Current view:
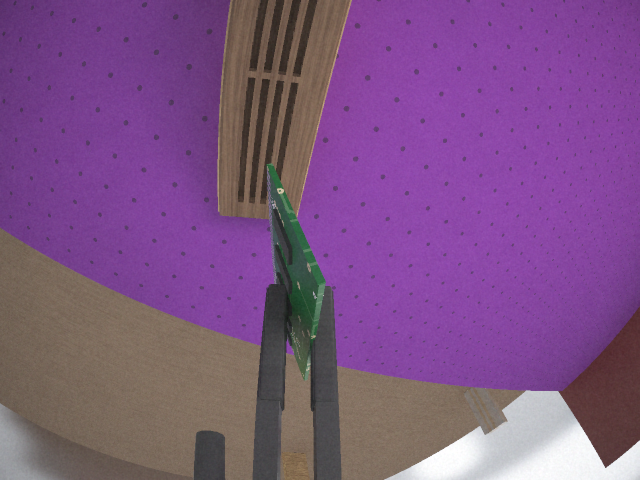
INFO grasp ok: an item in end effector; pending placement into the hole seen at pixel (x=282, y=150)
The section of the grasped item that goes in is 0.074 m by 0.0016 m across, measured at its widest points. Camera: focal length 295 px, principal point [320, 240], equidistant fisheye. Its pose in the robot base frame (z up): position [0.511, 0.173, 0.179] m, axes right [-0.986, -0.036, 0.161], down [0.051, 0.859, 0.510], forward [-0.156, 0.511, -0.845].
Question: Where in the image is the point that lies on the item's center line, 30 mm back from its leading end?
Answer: [301, 327]
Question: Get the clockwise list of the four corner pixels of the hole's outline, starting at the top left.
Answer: [291, 82], [298, 83], [276, 205], [270, 204]
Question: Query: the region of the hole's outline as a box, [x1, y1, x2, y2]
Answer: [270, 82, 298, 205]
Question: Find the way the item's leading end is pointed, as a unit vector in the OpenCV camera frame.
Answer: [-0.36, -0.73, 0.58]
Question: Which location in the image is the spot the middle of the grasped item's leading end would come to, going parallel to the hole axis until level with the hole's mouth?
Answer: [275, 150]
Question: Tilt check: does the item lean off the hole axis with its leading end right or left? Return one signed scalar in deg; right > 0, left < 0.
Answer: -15
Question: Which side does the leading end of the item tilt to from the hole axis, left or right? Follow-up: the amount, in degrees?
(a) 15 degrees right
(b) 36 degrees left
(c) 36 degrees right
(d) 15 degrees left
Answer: d
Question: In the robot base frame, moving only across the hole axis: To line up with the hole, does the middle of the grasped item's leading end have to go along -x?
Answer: Yes
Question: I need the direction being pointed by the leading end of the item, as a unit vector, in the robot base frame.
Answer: [0.22, -0.31, -0.92]
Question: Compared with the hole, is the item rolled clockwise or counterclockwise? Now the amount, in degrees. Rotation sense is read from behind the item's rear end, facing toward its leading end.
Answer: Counterclockwise, 8 degrees
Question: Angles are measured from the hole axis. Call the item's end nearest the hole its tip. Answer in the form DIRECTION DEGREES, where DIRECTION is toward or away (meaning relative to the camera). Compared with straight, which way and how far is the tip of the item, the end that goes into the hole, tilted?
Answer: toward 2
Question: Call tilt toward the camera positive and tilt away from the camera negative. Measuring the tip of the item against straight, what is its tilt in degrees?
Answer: +2°
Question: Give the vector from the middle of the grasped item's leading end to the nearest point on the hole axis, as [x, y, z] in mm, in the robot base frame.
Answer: [-3.6, 0.2, 0.1]
